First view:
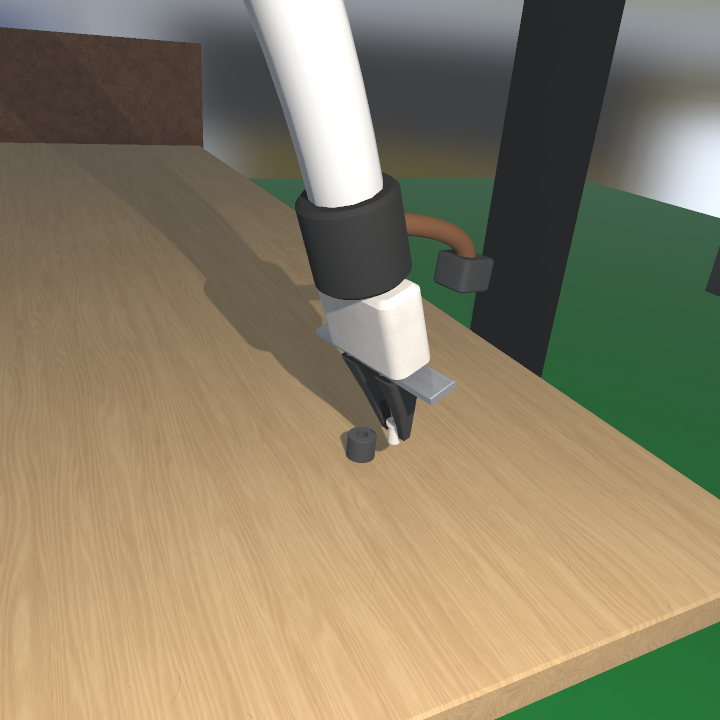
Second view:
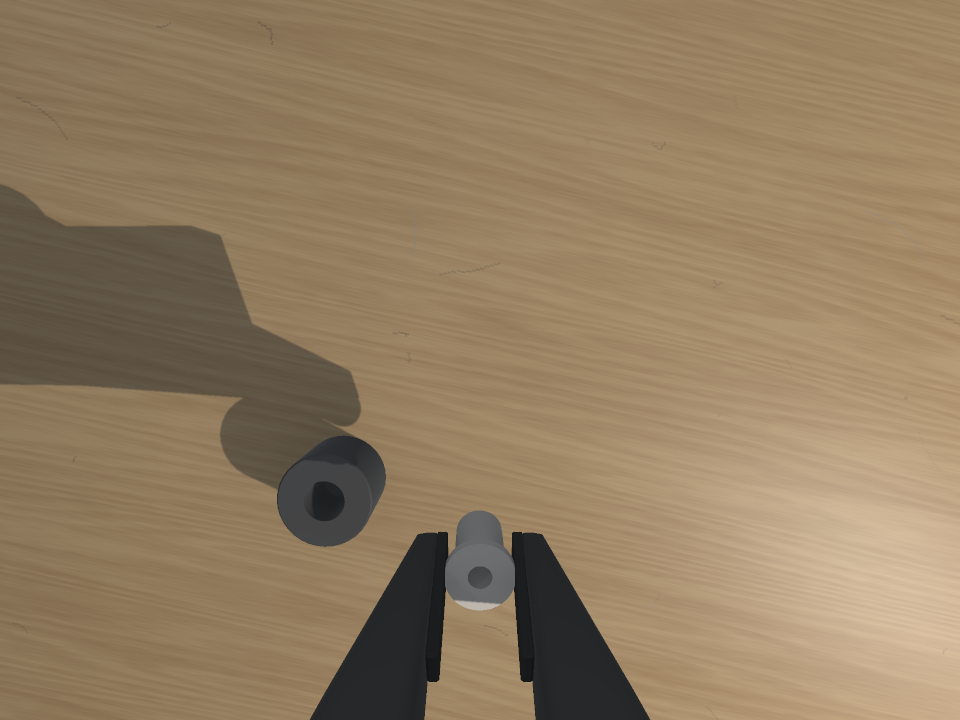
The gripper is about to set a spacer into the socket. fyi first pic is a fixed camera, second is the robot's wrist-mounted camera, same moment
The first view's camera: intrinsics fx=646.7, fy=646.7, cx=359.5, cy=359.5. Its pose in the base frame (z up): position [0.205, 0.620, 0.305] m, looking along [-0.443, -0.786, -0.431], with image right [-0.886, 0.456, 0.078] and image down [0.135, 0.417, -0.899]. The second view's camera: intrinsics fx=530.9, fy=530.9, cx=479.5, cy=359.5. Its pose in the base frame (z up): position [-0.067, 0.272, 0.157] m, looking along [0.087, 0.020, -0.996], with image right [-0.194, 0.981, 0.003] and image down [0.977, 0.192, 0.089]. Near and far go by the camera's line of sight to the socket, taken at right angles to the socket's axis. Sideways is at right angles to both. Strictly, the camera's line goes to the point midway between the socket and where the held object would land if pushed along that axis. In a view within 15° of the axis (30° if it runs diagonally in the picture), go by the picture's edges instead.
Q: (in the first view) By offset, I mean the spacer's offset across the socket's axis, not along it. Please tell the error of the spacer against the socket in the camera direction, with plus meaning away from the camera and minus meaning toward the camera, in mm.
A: -28.2 mm
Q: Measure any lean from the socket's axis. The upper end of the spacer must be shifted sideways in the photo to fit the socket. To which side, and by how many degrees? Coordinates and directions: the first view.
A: Right, 3°
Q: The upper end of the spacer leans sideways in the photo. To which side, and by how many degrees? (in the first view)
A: Left, 3°
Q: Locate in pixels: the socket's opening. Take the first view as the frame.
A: (362, 434)
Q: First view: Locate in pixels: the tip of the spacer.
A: (394, 440)
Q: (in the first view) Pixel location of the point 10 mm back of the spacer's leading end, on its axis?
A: (394, 429)
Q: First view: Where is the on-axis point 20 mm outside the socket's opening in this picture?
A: (364, 412)
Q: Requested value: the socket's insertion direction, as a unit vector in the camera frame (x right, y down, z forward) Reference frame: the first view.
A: [-0.08, 0.90, 0.43]
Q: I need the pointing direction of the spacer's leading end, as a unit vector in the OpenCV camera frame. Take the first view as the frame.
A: [-0.02, 0.88, 0.48]
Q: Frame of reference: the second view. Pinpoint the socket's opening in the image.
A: (324, 501)
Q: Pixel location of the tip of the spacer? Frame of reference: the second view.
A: (479, 531)
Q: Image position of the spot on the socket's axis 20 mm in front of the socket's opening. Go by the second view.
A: (295, 536)
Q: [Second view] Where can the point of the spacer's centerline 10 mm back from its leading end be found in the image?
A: (479, 556)
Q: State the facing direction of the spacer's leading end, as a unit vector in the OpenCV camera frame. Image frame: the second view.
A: [-0.01, -0.17, 0.99]
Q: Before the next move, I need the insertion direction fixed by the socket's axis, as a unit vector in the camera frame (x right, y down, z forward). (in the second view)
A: [0.00, -0.09, 1.00]
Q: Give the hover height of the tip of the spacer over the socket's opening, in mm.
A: 15.0
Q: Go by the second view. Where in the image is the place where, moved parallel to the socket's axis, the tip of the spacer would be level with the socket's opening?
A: (479, 506)
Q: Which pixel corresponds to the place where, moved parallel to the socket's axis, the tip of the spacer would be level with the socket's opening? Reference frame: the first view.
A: (392, 457)
